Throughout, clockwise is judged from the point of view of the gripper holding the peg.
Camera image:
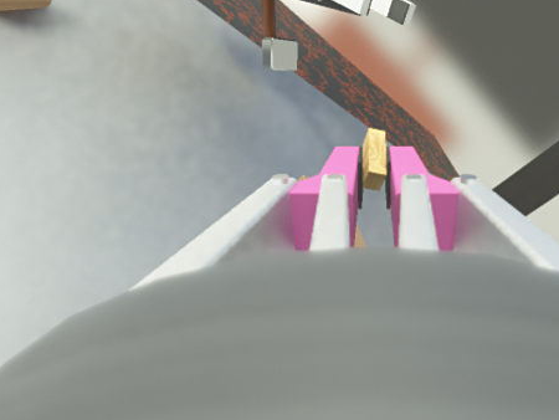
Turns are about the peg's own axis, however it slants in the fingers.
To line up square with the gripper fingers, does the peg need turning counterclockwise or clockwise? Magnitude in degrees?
16.2° counterclockwise
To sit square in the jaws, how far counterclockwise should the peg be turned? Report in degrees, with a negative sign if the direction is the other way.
16.2
